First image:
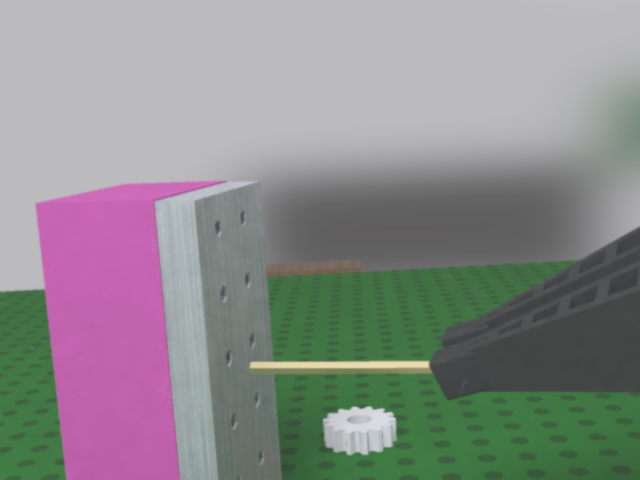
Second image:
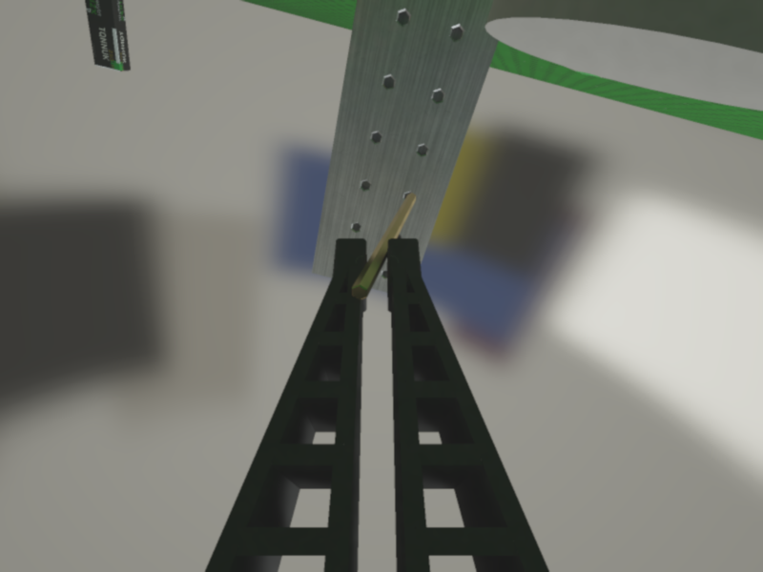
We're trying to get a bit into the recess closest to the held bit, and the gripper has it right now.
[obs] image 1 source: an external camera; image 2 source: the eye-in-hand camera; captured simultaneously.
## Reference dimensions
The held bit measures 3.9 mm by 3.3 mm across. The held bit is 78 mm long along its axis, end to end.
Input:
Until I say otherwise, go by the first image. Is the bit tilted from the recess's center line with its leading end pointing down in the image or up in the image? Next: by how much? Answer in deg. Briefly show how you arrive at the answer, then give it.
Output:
Leading end at (250, 367)
30 mm back along its center line: (353, 367)
If it were straight, that would be at (350, 371)
The difference has a component of 3.9 px up in the image
At about 3.59 px/mm, that's 3.9 / 3.59 = 1.1 mm
Its back end leans asin(1.1 / 30) = 2° that way, so its leading end points down in the image
Answer: down, 2 degrees
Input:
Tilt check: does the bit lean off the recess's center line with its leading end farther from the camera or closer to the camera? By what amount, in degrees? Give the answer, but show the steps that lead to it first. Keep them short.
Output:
Leading end at (250, 367)
30 mm back along its center line: (353, 367)
If it were straight, that would be at (350, 371)
The difference has a component of 3.5 px farther from the camera
At about 0.94 px/mm, that's 3.5 / 0.94 = 3.7 mm
Its back end leans asin(3.7 / 30) = 7° that way, so its leading end points closer to the camera
Answer: closer, 7 degrees
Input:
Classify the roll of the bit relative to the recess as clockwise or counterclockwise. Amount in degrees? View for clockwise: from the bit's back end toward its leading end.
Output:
counterclockwise, 14 degrees
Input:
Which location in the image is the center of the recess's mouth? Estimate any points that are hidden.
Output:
(229, 358)
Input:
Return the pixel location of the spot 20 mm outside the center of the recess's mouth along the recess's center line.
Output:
(293, 360)
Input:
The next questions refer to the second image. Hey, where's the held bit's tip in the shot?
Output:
(411, 197)
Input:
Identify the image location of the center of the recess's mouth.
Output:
(408, 197)
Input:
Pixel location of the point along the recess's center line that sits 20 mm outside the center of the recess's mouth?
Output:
(407, 213)
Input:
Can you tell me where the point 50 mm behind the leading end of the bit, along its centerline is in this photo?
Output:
(386, 243)
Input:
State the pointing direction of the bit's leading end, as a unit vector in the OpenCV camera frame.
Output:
[0.23, -0.46, 0.86]
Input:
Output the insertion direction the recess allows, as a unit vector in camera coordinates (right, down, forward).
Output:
[0.10, -0.50, 0.86]
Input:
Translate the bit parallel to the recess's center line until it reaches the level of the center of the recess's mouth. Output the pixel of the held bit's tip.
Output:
(412, 192)
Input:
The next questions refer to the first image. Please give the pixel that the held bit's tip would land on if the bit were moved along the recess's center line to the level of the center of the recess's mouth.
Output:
(228, 367)
